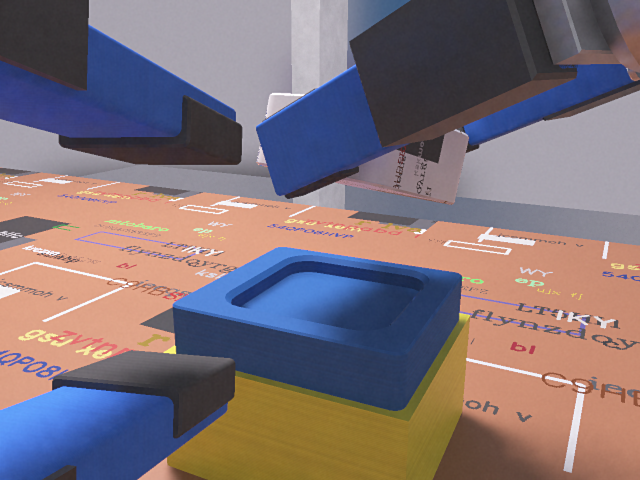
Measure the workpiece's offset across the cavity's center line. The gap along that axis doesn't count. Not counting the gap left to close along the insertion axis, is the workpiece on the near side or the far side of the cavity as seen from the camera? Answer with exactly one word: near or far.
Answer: far

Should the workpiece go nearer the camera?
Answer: Yes

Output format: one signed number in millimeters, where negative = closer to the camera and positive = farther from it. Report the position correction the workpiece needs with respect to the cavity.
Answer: -5.1

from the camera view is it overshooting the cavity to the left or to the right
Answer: to the right

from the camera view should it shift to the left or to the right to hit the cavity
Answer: to the left

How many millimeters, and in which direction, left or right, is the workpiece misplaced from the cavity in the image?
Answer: 8.3 mm, right

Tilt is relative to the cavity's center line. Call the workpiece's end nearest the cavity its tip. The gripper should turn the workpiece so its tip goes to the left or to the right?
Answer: So the tip goes to the right.

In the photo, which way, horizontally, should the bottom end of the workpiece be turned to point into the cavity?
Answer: Right

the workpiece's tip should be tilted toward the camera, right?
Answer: no

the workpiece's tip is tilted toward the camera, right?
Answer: yes
